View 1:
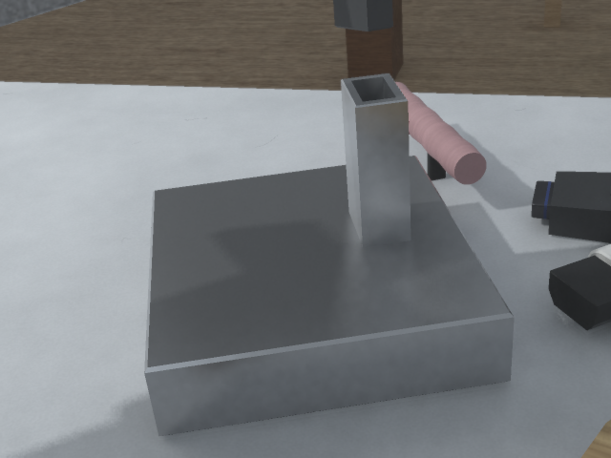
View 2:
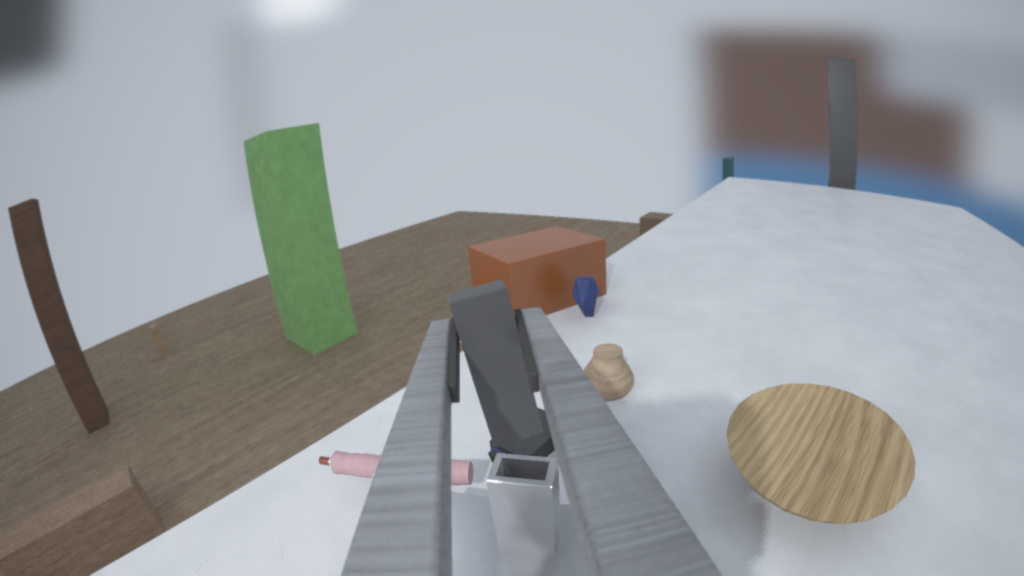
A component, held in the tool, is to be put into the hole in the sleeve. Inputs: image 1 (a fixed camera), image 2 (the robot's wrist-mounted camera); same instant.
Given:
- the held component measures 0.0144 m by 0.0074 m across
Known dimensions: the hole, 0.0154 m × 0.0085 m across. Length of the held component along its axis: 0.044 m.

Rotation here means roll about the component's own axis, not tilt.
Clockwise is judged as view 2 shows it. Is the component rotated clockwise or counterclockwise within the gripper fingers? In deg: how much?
Counterclockwise, 5°
